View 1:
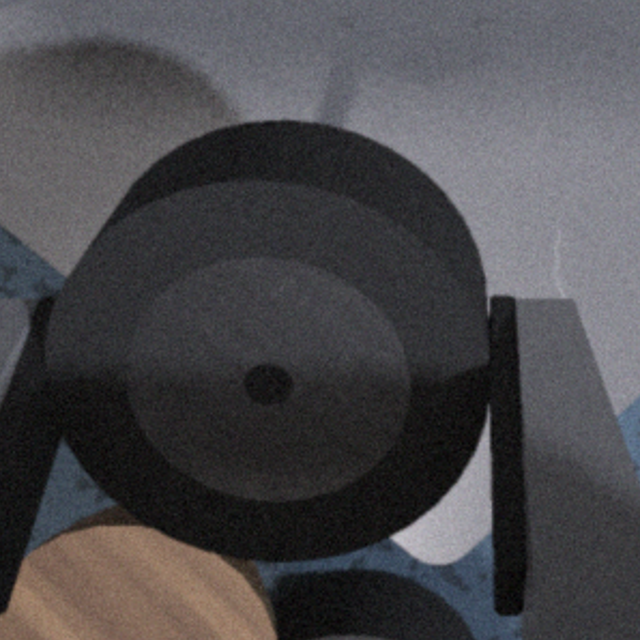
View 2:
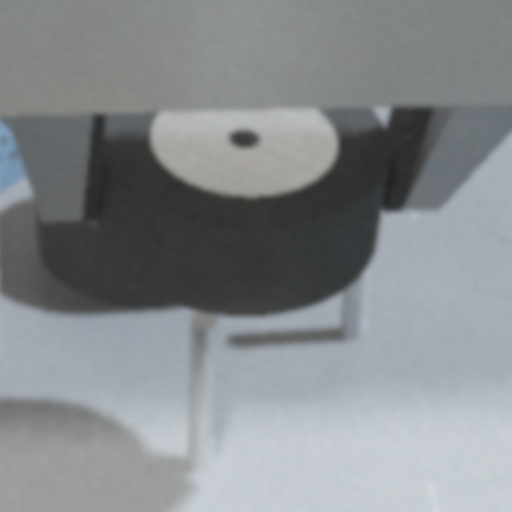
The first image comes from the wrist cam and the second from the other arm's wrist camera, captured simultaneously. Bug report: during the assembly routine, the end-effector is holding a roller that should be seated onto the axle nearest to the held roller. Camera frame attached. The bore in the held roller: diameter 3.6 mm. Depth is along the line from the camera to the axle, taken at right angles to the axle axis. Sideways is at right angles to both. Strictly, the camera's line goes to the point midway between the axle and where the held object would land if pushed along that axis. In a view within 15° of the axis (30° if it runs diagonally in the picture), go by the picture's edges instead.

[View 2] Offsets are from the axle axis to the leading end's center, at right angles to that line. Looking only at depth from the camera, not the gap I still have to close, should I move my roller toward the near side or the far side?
Toward the near side.
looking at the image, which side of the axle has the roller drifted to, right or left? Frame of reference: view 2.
right
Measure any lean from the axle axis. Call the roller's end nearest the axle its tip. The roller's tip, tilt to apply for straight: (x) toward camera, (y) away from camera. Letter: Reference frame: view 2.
x
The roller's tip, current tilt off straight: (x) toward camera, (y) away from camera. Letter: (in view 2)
y
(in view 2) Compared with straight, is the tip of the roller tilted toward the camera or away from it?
The tip is tilted 4.9° away from the camera.
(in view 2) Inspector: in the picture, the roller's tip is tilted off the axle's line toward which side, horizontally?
Left
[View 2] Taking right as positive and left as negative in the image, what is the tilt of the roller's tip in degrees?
-1.9°
